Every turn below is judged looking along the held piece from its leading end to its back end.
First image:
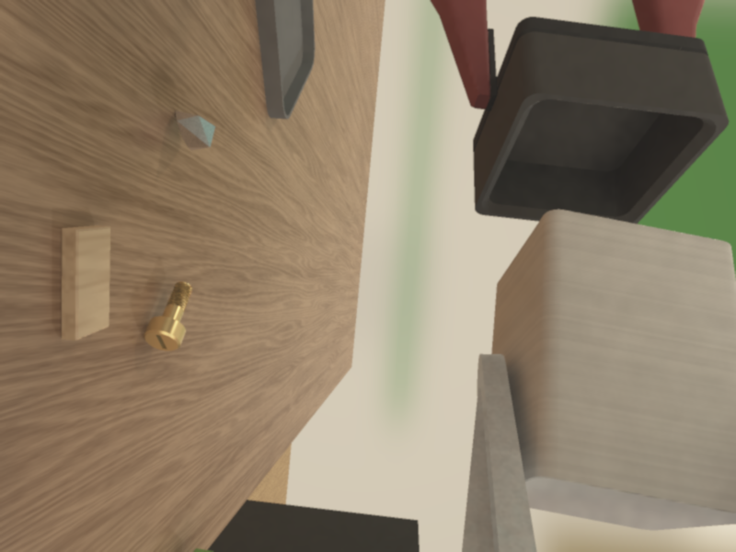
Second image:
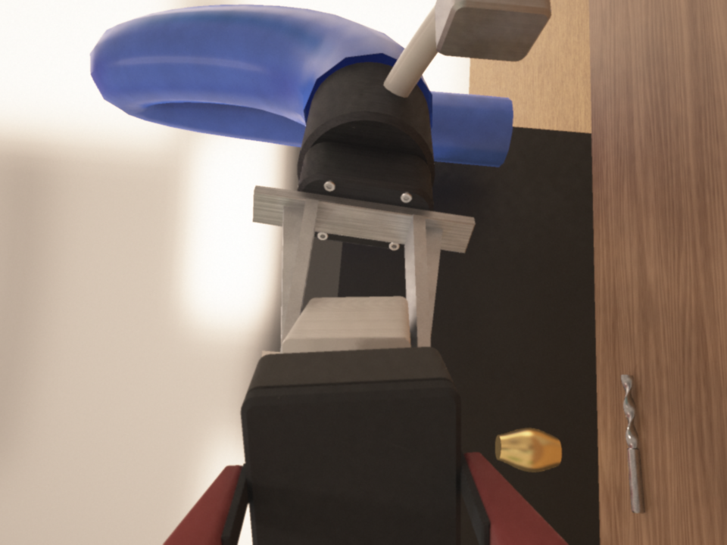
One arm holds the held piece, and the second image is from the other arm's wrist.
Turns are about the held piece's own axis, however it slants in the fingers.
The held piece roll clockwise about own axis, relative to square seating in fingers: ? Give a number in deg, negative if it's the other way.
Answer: -10
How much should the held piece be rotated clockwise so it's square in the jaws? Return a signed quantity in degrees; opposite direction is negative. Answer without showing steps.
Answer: +10
